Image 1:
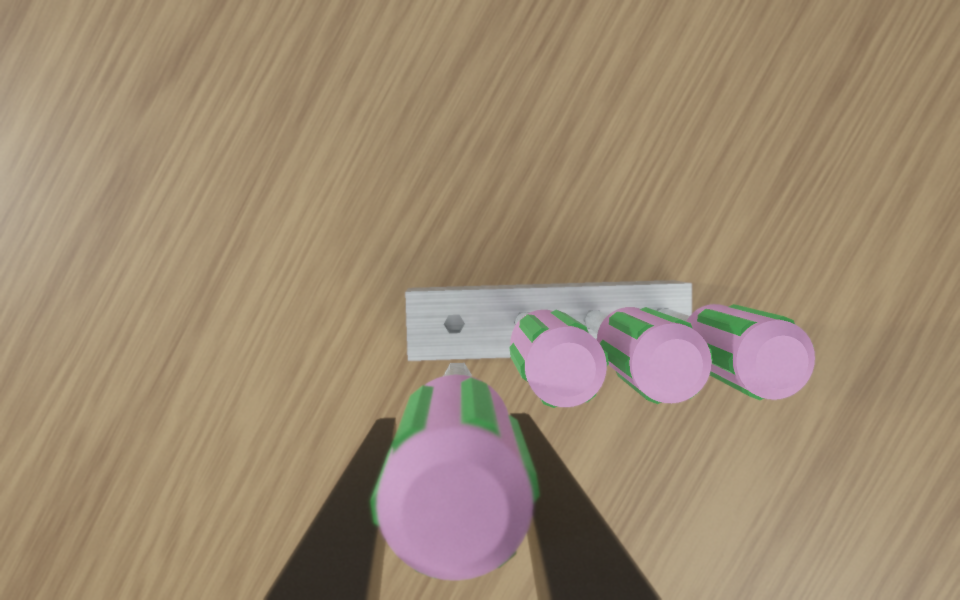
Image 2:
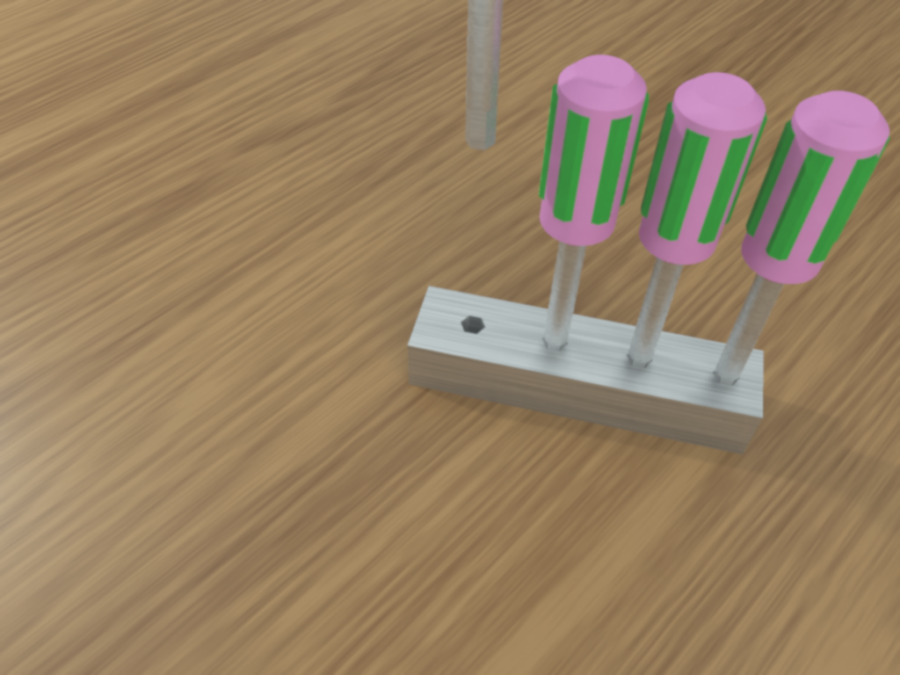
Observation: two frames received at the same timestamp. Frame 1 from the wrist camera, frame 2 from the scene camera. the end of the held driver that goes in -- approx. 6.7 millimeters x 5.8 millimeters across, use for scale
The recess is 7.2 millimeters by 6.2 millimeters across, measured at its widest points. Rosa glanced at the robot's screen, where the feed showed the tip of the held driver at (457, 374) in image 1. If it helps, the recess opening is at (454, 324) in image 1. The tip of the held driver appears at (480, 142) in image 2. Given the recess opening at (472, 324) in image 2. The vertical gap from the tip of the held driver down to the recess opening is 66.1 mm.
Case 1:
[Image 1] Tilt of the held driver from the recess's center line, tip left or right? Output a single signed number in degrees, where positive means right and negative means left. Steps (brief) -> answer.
Tip at (457, 374)
50 mm back along its center line: (456, 422)
If it were straight, that would be at (462, 431)
The difference has a component of 6.2 px left
At about 5.86 px/mm, that's 6.2 / 5.86 = 1.1 mm
Its back end leans asin(1.1 / 50) = 1° that way, so its tip points right
Answer: 1

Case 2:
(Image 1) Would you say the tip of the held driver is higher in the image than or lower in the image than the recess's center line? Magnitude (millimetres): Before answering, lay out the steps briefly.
Tip at (457, 374), recess at (454, 324)
Gap along the axis ≈ 66.1 mm
Pushed straight in, it lands at (454, 336)
Its miss has a component of 12.0 px down in the image
Scale that way ≈ 2.99 px/mm
Offset = 12.0 / 2.99 = 4.0 mm
Answer: lower, 4.0 mm

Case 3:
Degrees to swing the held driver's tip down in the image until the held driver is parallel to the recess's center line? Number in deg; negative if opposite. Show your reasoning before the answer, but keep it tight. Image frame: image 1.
Tip at (457, 374)
50 mm back along its center line: (456, 422)
If it were straight, that would be at (462, 431)
The difference has a component of 8.6 px up in the image
At about 5.74 px/mm, that's 8.6 / 5.74 = 1.5 mm
Its back end leans asin(1.5 / 50) = 2° that way, so its tip points down in the image
Answer: -2
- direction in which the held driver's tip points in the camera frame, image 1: [-0.03, -0.06, 1.00]
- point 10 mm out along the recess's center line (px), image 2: (474, 301)
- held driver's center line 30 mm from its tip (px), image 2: (485, 12)
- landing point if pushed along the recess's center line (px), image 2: (469, 335)
